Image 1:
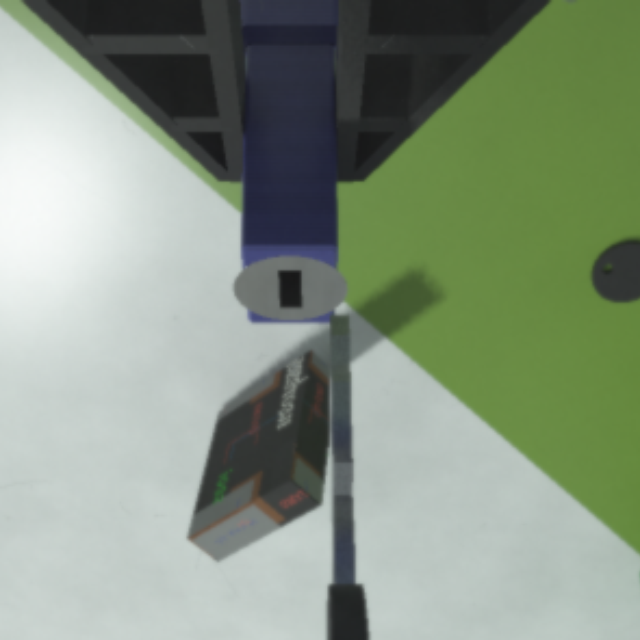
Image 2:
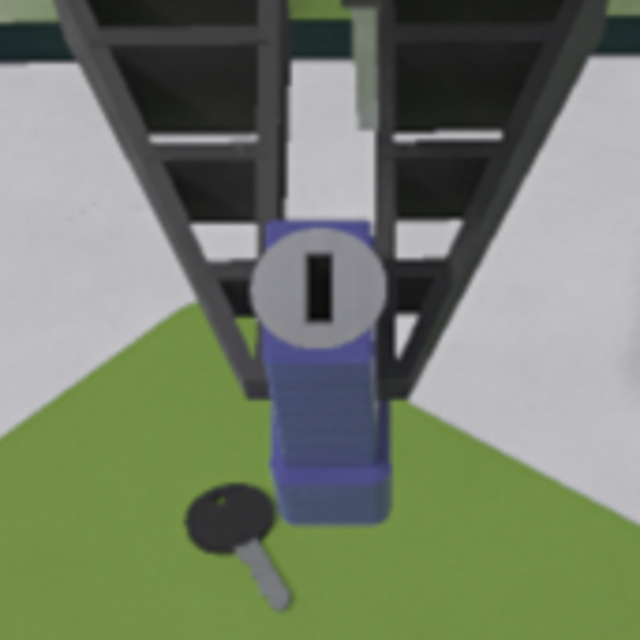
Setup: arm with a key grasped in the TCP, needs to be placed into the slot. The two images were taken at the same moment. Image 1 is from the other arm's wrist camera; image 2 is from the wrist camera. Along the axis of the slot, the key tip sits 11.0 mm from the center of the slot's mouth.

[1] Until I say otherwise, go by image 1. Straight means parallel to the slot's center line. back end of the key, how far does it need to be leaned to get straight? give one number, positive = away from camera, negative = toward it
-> -2°
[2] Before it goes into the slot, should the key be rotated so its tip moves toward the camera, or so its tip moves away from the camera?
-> It should be rotated so its tip moves away from the camera.
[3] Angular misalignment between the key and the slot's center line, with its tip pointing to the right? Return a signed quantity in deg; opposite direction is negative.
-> 0
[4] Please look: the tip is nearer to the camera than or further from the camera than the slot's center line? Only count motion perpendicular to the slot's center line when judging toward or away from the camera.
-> nearer
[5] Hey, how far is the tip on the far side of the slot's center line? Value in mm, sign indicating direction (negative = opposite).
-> -11.7
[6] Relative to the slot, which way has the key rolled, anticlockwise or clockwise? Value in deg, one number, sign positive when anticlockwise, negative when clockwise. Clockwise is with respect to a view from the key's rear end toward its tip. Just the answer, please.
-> 0
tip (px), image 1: (338, 319)
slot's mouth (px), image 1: (290, 289)
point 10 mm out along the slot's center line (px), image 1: (289, 369)
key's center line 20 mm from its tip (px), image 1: (342, 519)
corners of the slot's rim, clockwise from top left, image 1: (277, 270), (301, 270), (302, 308), (279, 308)
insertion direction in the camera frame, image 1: [0.00, -0.94, 0.33]
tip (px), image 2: (367, 116)
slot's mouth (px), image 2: (318, 287)
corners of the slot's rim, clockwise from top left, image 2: (305, 252), (332, 252), (332, 323), (304, 323)
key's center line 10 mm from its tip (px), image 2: (366, 53)
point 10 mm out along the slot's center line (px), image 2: (313, 235)
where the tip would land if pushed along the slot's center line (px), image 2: (370, 179)
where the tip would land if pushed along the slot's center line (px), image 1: (337, 223)
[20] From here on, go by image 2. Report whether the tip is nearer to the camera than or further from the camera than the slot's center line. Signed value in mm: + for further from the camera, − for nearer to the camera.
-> 11.4
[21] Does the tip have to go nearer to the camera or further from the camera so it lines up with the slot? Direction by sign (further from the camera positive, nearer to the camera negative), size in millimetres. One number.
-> -11.4
